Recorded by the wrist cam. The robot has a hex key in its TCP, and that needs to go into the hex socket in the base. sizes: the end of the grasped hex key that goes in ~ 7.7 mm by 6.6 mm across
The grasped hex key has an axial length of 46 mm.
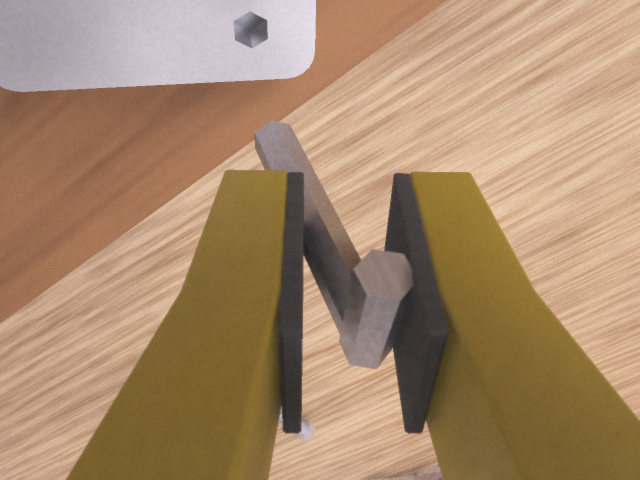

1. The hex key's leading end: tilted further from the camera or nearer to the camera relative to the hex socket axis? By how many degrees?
9° nearer
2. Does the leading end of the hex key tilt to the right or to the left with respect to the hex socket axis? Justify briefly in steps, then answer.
Leading end at [271, 134]
30 mm back along its center line: [335, 264]
If it were straight, that would be at [290, 255]
The difference has a component of 43.7 px to the right
At about 6.84 px/mm, that's 43.7 / 6.84 = 6.4 mm
Its tail end leans asin(6.4 / 30) = 12° that way, so its leading end points to the left
=> Left
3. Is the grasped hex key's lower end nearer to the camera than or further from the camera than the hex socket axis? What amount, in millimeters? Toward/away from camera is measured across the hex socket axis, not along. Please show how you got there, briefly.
Leading end at [271, 134], hex socket at [251, 30]
Gap along the axis ≈ 34.2 mm
Pushed straight in, it lands at [257, 47]
Its miss has a component of 18.0 px further from the camera
Scale that way ≈ 4.4 px/mm
Offset = 18.0 / 4.4 = 4.1 mm
=> 4.1 mm further
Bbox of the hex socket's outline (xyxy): [233, 12, 267, 47]
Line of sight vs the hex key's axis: 45°
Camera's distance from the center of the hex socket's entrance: 13.0 cm
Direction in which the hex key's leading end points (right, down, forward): [-0.37, -0.75, 0.54]
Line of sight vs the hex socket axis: 24°
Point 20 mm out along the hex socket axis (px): [257, 75]
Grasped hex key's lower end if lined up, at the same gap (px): [263, 116]
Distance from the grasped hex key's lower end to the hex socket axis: 4.2 mm
